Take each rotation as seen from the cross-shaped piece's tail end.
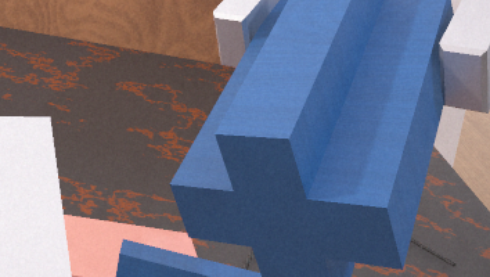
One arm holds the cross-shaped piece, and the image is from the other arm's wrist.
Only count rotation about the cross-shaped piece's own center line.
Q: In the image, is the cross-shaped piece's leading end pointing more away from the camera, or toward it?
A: Toward

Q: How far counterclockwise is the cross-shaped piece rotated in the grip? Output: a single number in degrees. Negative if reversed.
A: -7
